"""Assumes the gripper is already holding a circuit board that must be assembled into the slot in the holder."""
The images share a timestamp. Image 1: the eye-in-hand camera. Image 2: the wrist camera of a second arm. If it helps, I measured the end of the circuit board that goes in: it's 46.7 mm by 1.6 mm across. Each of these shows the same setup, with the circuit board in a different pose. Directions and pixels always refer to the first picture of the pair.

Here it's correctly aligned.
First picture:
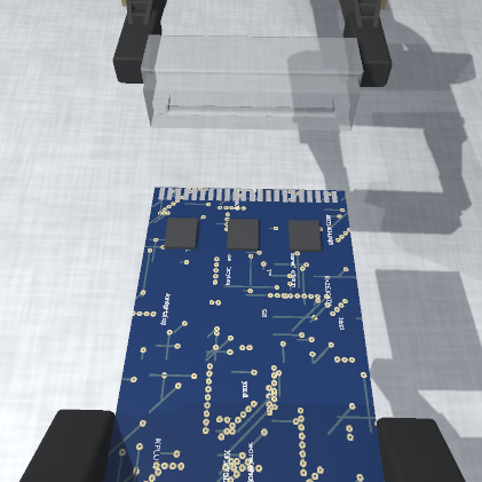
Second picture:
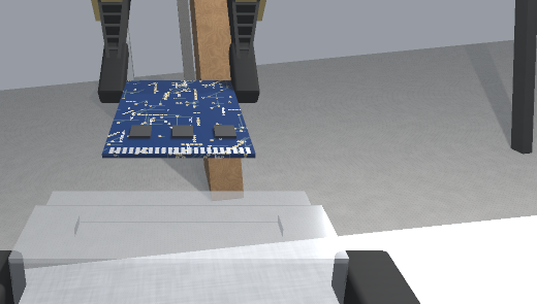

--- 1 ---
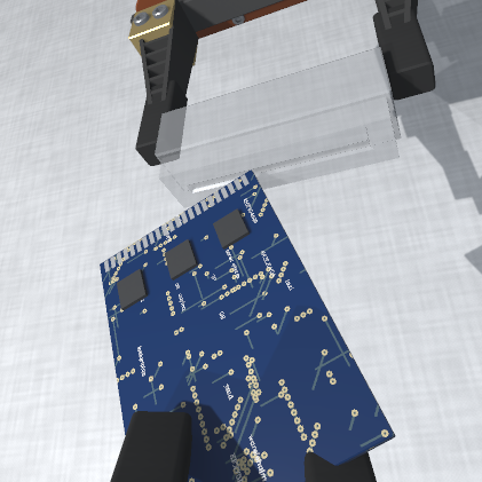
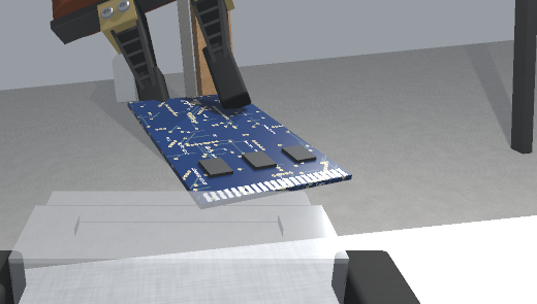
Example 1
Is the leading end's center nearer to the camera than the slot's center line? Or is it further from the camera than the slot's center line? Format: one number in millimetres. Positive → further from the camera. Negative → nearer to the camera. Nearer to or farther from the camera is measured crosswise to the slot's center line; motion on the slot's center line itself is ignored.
11
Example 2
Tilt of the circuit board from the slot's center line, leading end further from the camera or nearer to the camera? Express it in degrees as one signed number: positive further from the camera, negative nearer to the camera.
10
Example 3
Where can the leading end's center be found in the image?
[175, 218]
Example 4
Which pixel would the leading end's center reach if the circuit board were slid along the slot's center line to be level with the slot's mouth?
[179, 190]

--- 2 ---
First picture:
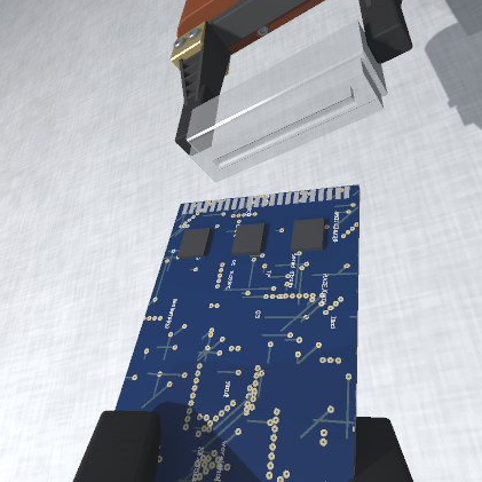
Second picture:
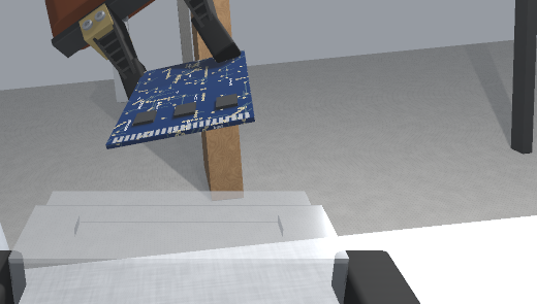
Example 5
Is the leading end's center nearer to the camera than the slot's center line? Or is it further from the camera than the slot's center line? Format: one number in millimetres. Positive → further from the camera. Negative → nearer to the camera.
-6
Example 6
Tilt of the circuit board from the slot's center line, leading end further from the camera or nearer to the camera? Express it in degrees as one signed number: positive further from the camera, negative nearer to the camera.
-2
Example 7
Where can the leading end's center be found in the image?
[264, 196]
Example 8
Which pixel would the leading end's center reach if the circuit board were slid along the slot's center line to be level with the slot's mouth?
[268, 119]
